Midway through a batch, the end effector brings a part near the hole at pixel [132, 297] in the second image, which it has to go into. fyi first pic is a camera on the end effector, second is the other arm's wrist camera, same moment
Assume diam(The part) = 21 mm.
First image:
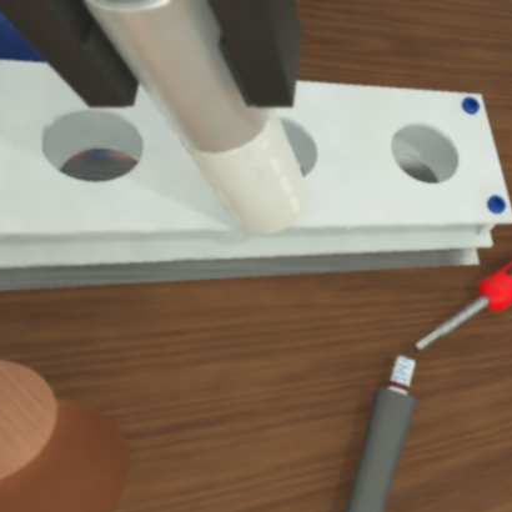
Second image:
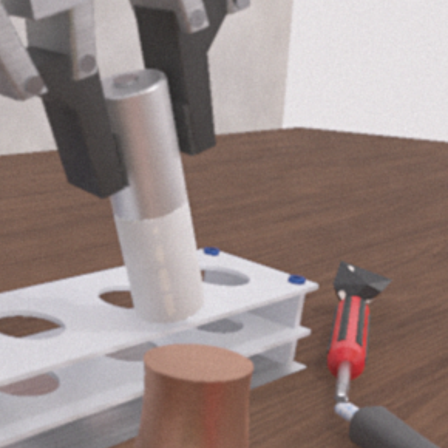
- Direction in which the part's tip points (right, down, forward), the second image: [0.23, 0.86, 0.45]
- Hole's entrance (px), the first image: (277, 148)
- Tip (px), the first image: (268, 199)
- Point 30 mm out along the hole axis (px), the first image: (289, 75)
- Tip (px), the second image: (169, 304)

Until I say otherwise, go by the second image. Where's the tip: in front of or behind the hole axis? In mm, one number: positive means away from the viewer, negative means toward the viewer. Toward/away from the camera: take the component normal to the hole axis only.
-16

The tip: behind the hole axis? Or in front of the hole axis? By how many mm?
In front, 16 mm
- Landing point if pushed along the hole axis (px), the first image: (267, 208)
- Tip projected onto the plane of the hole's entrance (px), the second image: (167, 319)

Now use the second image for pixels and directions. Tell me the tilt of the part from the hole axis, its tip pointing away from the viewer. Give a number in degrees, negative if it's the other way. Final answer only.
+14

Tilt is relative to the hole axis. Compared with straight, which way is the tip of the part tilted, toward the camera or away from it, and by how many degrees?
Away from the camera, 14°
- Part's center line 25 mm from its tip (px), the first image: (236, 139)
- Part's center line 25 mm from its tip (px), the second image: (155, 231)
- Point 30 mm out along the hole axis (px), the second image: (143, 206)

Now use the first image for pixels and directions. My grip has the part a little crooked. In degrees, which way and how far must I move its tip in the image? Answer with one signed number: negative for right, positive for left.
21°
